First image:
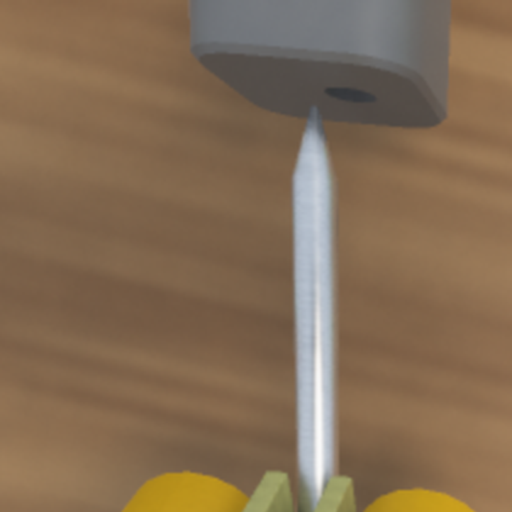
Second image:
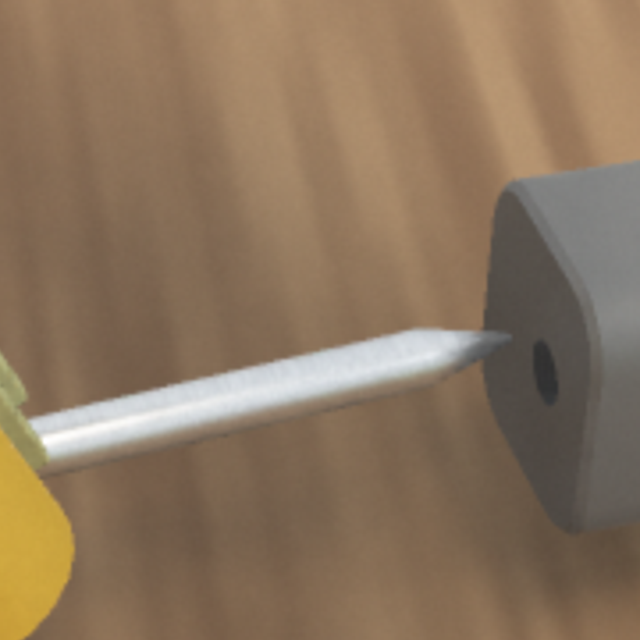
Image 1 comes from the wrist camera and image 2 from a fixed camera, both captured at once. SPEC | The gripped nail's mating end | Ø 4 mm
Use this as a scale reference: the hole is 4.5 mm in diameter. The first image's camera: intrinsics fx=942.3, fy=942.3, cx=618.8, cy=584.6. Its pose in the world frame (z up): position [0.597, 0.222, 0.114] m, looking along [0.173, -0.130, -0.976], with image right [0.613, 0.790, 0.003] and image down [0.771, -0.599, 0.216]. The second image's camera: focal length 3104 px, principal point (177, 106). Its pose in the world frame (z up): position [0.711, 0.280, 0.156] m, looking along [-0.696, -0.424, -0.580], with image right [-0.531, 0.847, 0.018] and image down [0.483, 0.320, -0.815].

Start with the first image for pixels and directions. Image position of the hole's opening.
(350, 95)
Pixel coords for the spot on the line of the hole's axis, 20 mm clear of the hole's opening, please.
(346, 328)
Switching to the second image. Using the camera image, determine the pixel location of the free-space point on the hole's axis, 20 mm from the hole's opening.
(255, 422)
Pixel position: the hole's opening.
(544, 372)
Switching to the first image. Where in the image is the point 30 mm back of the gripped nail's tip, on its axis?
(317, 446)
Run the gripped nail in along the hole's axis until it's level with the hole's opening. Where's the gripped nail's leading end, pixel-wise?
(314, 89)
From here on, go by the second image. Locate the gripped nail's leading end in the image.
(510, 337)
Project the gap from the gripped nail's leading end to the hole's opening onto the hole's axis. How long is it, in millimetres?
1 mm
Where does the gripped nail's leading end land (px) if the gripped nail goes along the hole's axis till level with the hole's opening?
(530, 334)
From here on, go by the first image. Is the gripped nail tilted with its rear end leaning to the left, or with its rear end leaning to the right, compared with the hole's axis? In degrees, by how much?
Right, 1 degree
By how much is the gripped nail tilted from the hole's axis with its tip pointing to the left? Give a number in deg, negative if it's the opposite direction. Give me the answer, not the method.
1
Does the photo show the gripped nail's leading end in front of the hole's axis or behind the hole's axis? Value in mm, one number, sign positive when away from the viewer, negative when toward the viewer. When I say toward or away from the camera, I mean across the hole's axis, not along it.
0
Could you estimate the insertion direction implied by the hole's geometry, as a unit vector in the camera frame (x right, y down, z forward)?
[0.08, -0.97, -0.22]
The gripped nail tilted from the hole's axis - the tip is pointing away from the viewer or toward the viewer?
Toward
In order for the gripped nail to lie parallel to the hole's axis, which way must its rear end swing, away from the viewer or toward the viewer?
Toward
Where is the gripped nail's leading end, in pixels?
(314, 107)
